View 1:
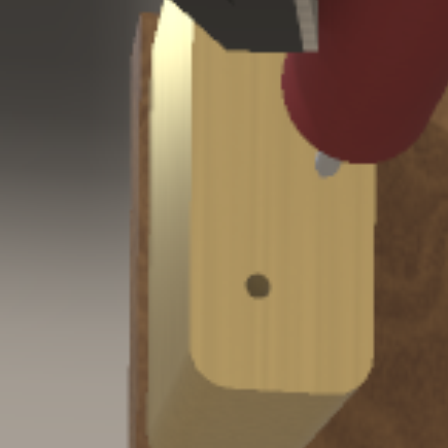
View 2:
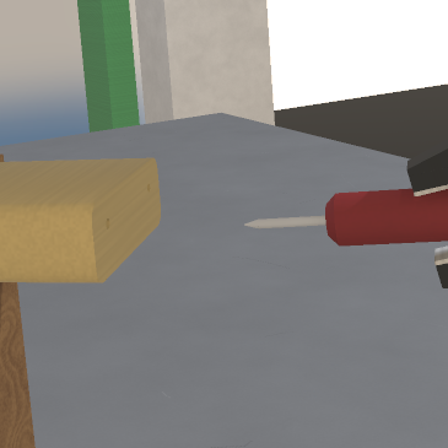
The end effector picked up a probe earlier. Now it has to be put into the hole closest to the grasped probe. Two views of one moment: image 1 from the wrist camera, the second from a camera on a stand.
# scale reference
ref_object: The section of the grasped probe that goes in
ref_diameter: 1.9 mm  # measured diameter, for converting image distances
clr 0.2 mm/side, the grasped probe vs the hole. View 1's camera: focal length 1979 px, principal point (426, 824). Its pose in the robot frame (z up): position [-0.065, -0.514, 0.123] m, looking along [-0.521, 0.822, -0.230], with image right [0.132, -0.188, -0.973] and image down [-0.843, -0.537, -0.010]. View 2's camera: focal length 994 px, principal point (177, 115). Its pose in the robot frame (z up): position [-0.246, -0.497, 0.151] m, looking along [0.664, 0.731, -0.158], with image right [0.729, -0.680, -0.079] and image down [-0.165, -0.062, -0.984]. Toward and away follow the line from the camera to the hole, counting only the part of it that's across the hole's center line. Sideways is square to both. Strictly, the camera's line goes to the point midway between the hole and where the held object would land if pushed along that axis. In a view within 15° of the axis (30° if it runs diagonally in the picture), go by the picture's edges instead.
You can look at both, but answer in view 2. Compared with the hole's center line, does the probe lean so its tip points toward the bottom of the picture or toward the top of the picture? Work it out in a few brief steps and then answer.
Tip at (244, 224)
30 mm back along its center line: (393, 216)
If it were straight, that would be at (393, 223)
The difference has a component of 6.8 px toward the top of the picture
At about 5.09 px/mm, that's 6.8 / 5.09 = 1.3 mm
Its back end leans asin(1.3 / 30) = 2° that way, so its tip points toward the bottom of the picture
=> Down

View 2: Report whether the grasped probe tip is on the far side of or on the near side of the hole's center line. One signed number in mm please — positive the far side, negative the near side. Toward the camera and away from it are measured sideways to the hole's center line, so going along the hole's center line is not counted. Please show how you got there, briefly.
View 2: tip at (244, 224), hole at (107, 223)
View 1: tip at (322, 176), hole at (258, 286)
Let g be the gap along the axis, d the offset away from view 2's camera, and s the offset downward in view 2
s ≈ 0.4 mm
In view 2 it looks 28.0 mm out along the axis: 0.95 g + 0.33 d = 28.0
In view 1 it looks 9.7 mm out along the axis: 0.3 g + 0.93 d + 0.19 s = 9.7
Solving: g = 29.1 mm, d = 0.9 mm
=> +0.9

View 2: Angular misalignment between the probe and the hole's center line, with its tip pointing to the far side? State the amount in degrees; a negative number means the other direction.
+1
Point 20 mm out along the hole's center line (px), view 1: (293, 221)
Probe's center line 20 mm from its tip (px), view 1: (360, 82)
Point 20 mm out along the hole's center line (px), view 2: (199, 223)
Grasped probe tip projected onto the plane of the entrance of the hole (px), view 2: (109, 225)
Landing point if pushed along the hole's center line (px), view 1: (265, 278)

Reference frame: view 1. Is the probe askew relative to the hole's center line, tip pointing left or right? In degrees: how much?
2° right

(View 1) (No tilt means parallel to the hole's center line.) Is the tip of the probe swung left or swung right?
It's swung right.
